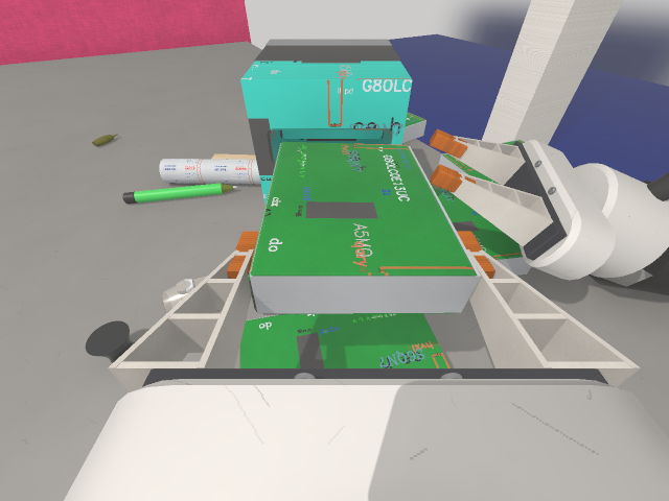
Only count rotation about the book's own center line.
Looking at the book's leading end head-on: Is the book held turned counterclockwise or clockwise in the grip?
counterclockwise

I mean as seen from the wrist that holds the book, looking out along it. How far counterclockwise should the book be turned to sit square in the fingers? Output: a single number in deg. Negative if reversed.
2.4
